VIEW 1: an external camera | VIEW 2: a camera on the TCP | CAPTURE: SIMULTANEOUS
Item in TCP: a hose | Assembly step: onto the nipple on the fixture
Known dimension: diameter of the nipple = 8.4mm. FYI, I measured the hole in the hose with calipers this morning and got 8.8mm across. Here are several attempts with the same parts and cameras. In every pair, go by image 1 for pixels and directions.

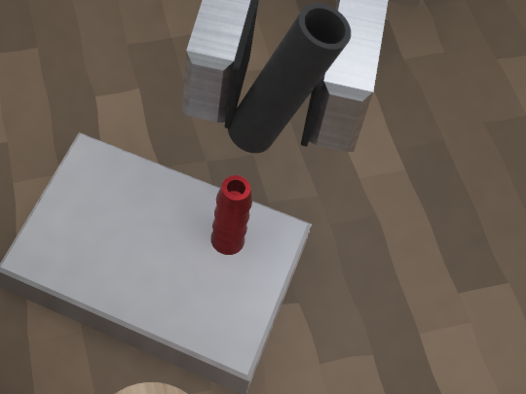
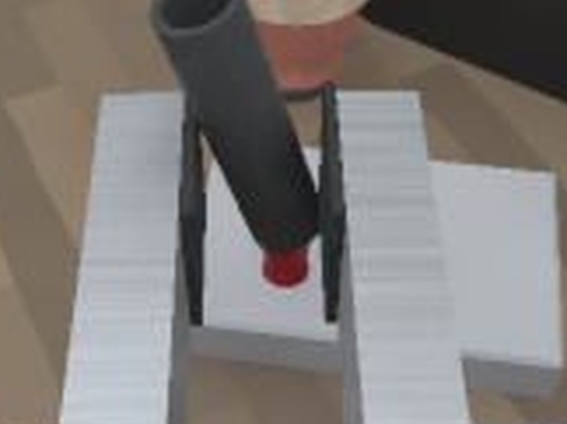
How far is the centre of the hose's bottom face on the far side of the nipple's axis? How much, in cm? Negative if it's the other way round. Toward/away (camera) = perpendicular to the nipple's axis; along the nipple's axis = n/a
1.33
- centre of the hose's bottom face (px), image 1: (250, 132)
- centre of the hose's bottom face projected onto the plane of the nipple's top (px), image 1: (248, 140)

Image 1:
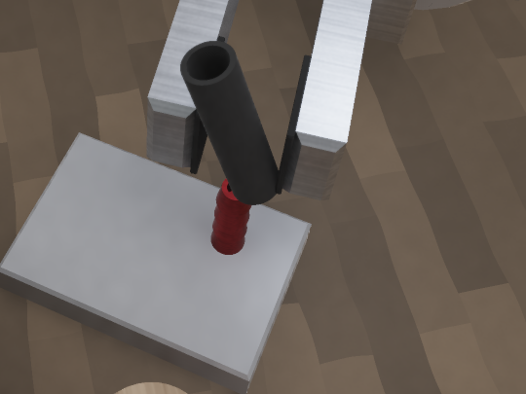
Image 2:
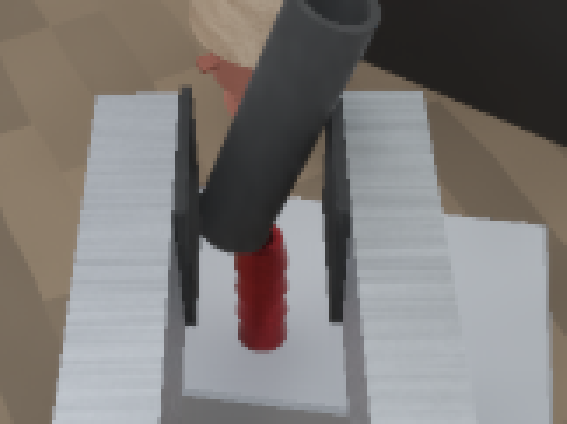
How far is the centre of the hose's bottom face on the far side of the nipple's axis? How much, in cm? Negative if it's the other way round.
-0.01
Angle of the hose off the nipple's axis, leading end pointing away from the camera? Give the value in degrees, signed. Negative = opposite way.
0
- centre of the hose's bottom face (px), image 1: (256, 184)
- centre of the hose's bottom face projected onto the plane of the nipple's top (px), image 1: (255, 191)

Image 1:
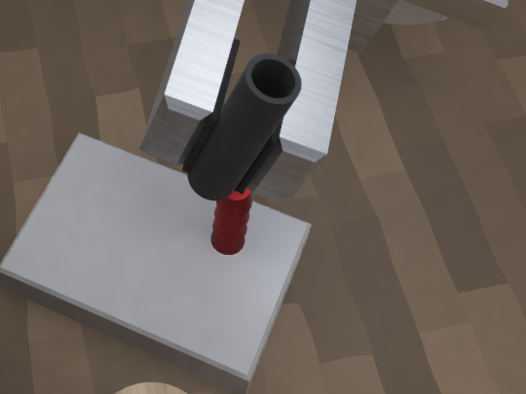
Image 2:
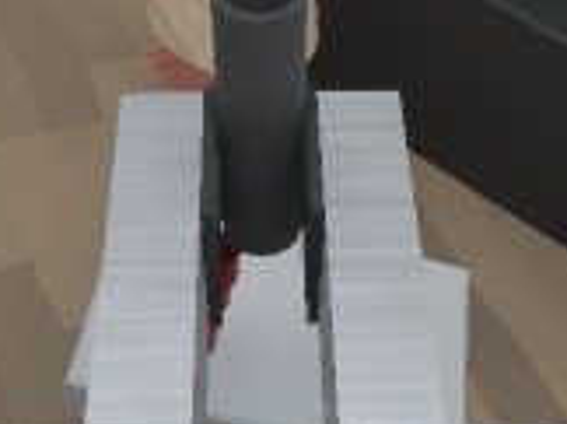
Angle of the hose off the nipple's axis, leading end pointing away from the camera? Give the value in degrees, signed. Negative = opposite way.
2
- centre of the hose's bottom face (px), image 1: (211, 178)
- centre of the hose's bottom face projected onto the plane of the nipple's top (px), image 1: (210, 187)

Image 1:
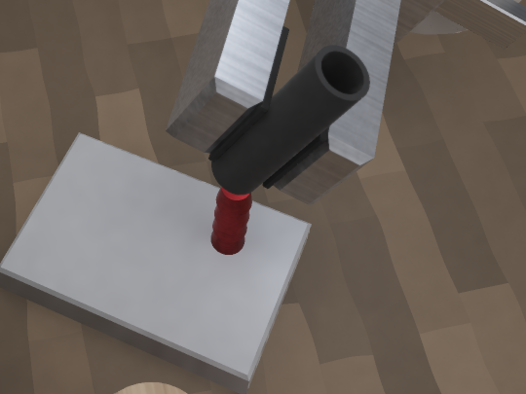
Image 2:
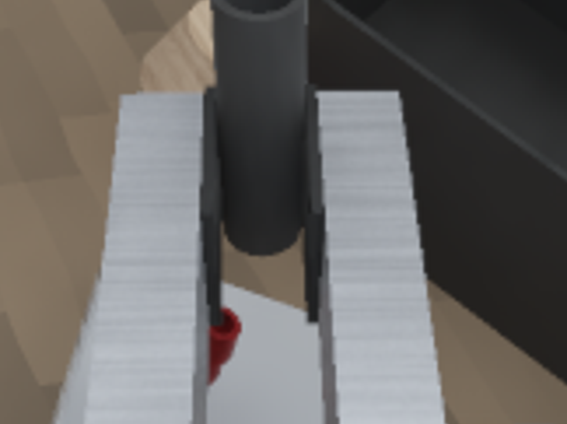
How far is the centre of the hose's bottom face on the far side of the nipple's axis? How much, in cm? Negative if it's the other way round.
-0.59
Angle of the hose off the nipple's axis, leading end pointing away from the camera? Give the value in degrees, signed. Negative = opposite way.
1
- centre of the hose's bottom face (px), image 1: (235, 170)
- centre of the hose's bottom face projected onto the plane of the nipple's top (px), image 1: (228, 209)

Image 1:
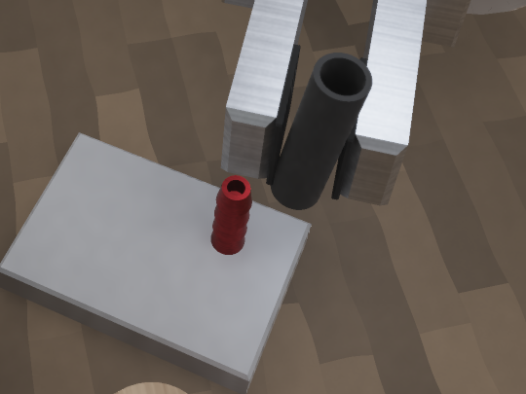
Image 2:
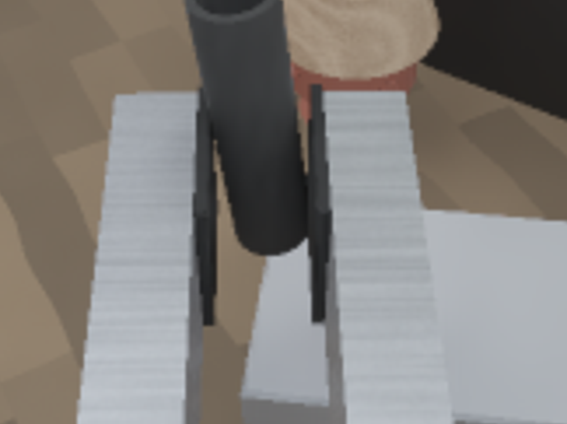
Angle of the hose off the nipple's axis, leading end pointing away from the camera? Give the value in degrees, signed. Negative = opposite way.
0
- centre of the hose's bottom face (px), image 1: (295, 187)
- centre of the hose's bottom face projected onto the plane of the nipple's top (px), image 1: (292, 199)
